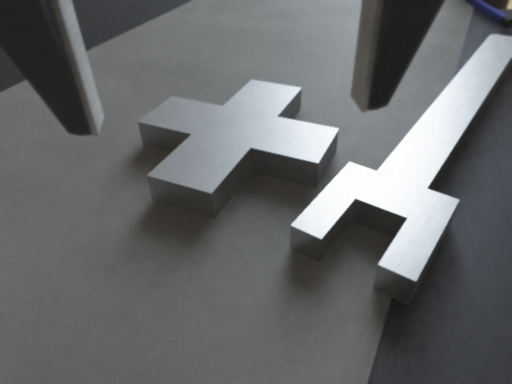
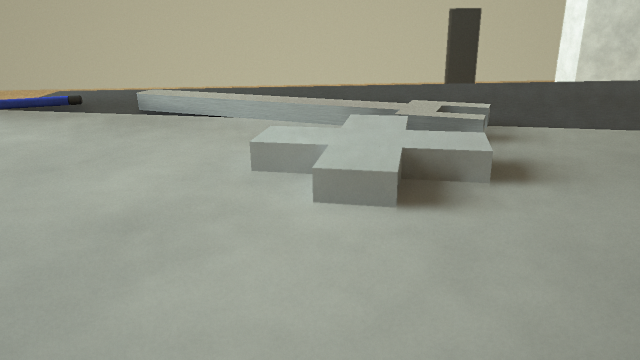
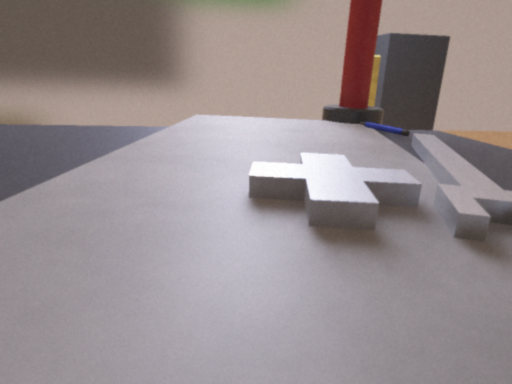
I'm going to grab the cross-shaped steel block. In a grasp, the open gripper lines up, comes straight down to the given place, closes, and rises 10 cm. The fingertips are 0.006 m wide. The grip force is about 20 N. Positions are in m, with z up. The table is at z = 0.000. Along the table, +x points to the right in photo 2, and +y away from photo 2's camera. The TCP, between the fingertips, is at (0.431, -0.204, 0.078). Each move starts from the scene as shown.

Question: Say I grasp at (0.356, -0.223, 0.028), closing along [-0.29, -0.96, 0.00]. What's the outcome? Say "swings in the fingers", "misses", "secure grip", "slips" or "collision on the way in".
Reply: misses

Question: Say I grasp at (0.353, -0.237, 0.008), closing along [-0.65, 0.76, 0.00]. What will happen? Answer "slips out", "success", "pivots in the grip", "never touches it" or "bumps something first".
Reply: bumps something first
